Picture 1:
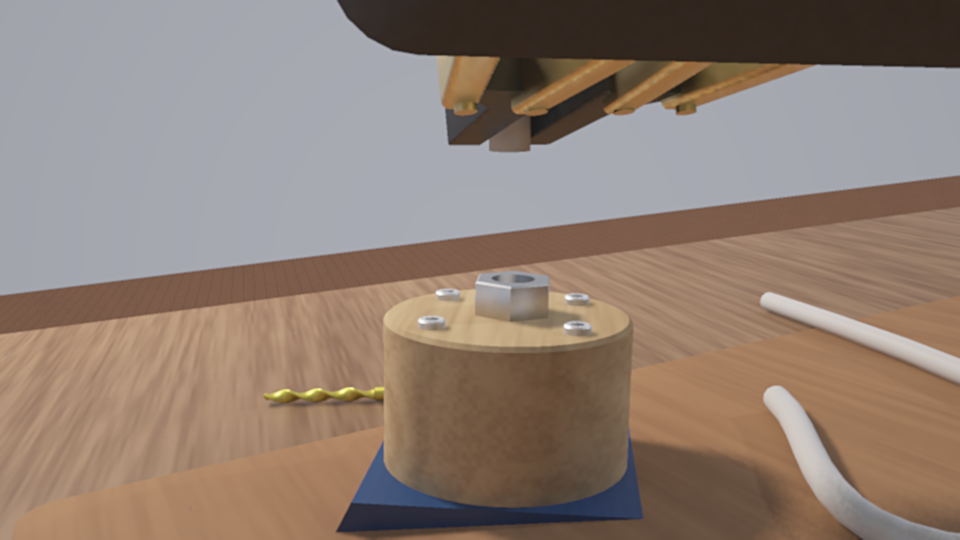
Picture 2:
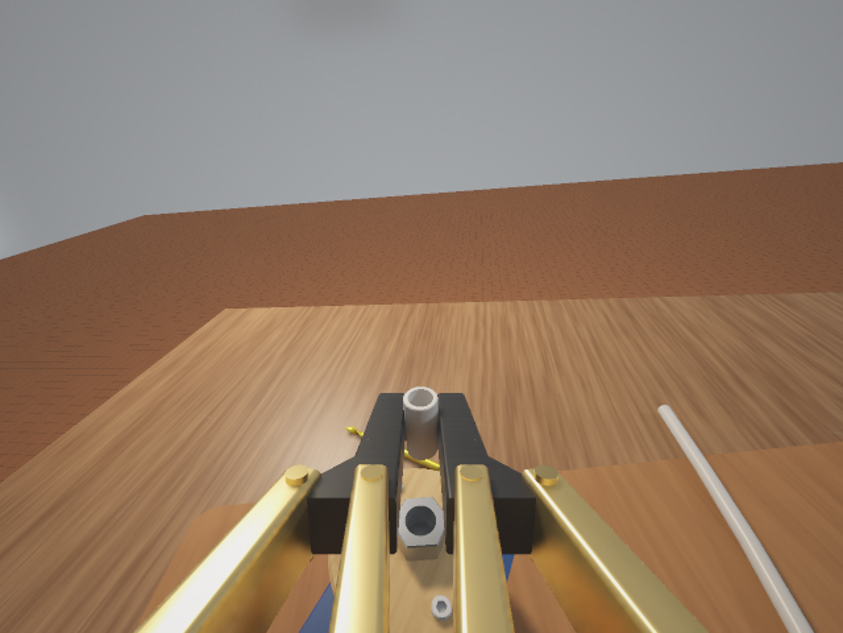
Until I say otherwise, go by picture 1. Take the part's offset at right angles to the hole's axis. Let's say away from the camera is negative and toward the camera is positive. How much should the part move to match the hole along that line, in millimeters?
+5.1 mm
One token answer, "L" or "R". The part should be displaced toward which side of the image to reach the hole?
R
